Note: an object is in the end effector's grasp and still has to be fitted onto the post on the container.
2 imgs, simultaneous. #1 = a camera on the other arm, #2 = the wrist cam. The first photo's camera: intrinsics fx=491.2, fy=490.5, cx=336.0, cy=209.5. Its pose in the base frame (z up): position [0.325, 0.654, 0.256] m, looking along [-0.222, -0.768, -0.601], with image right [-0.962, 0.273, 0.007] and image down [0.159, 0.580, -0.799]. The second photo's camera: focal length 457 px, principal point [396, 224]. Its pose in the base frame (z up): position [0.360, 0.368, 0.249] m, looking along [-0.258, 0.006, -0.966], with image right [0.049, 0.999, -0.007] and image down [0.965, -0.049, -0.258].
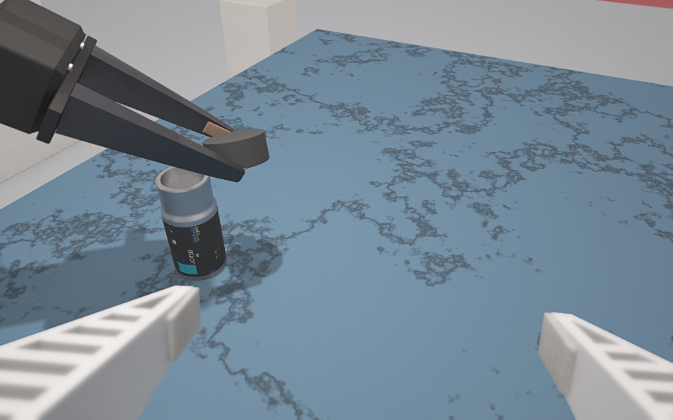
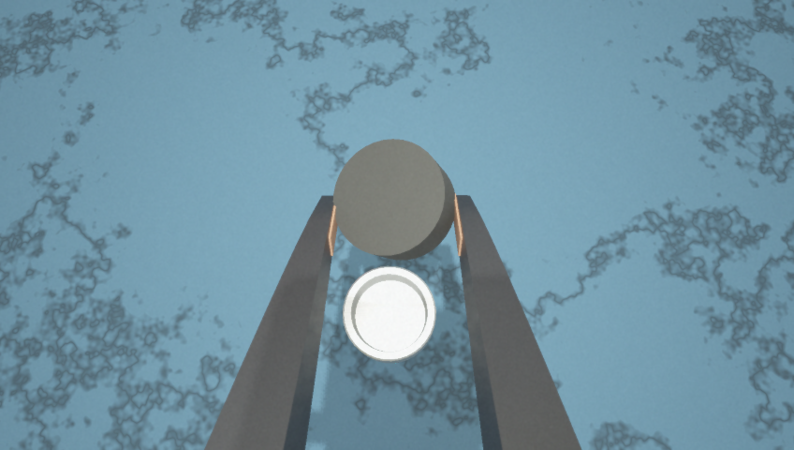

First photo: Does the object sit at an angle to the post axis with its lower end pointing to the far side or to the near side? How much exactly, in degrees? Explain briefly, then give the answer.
If it were straight, the object would be seen about 59° from end-on
It's seen about 78° from end-on
Its back end leans 78 - 59 = 19° to the far side, so its lower end points to the near side
Answer: near side, 19°
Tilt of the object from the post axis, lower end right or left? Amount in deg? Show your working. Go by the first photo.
Lower end at [239, 163]
10 mm back along its center line: [236, 148]
If it were straight, that would be at [238, 149]
The difference has a component of 1.1 px left
At about 1.57 px/mm, that's 1.1 / 1.57 = 0.7 mm
Its back end leans asin(0.7 / 10) = 4° that way, so its lower end points right
Answer: right, 4°
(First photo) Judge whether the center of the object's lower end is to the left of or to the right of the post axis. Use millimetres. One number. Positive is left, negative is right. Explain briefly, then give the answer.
Lower end at [239, 163], post at [182, 176]
Gap along the axis ≈ 8.7 mm
Pushed straight on, it lands at [241, 174]
Its miss has a component of 58.2 px right
Scale that way ≈ 1.55 px/mm
Offset = 58.2 / 1.55 = 37.5 mm
Answer: -37.5
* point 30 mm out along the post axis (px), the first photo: [173, 136]
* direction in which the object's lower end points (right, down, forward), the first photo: [0.15, 0.93, 0.34]
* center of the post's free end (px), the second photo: [389, 312]
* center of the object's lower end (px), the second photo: [403, 206]
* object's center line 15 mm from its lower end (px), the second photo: [389, 198]
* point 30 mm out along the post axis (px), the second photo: [387, 304]
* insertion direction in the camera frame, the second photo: [0.01, 0.26, 0.97]
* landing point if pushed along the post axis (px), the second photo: [403, 213]
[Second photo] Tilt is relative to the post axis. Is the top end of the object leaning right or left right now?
Left
